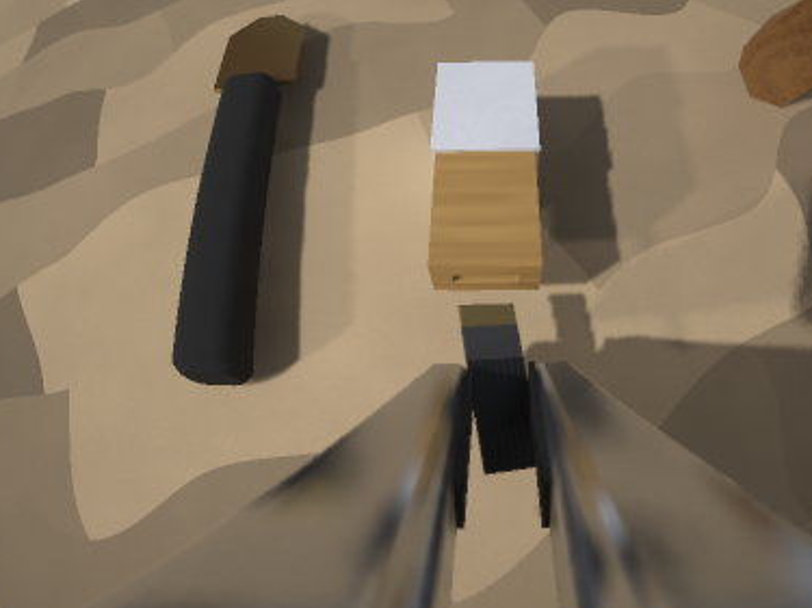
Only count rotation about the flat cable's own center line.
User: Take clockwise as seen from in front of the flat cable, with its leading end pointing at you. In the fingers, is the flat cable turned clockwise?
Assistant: No

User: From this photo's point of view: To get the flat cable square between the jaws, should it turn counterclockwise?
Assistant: Yes

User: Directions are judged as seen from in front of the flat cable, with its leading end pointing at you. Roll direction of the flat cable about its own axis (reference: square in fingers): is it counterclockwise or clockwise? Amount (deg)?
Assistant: Counterclockwise, 19°
